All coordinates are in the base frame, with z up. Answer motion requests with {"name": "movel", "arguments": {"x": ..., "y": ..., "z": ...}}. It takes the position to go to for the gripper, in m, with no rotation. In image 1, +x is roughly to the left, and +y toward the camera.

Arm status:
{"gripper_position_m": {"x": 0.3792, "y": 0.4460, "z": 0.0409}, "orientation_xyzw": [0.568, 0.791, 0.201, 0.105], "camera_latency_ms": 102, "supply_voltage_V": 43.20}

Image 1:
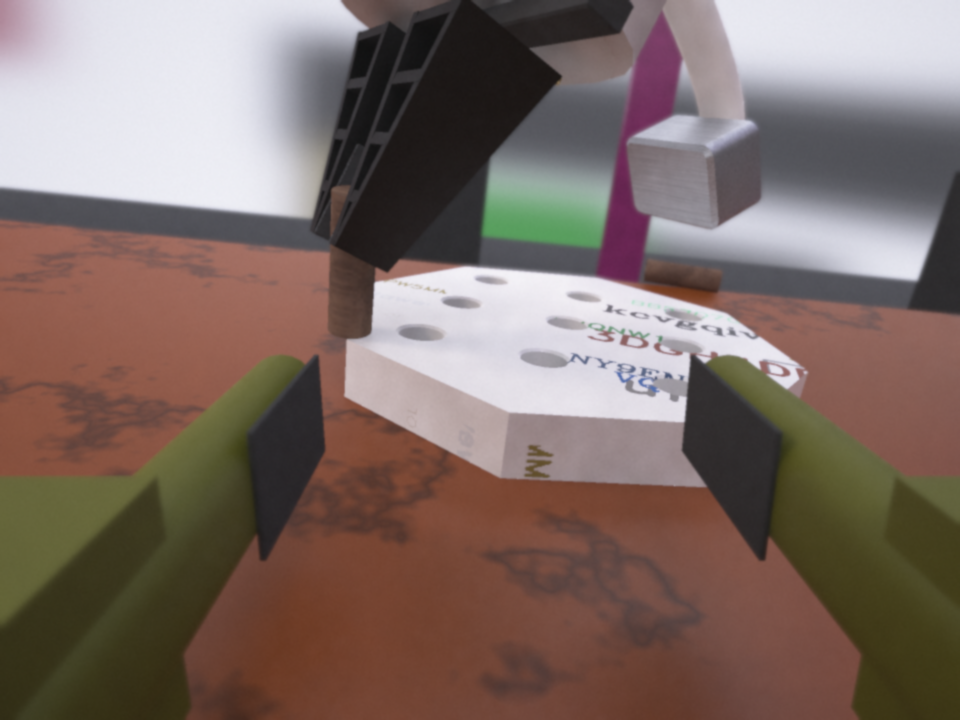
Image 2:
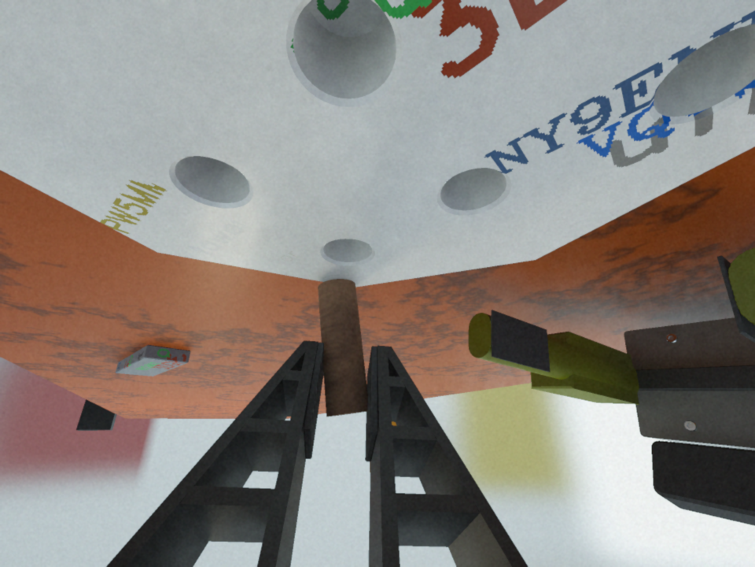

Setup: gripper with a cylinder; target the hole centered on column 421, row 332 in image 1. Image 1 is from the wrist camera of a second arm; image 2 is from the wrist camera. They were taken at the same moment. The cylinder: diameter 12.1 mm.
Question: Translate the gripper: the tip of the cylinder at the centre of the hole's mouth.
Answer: {"name": "movel", "arguments": {"x": 0.3590, "y": 0.4422, "z": 0.0400}}
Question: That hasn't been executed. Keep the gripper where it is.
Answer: {"name": "movel", "arguments": {"x": 0.3792, "y": 0.4460, "z": 0.0409}}
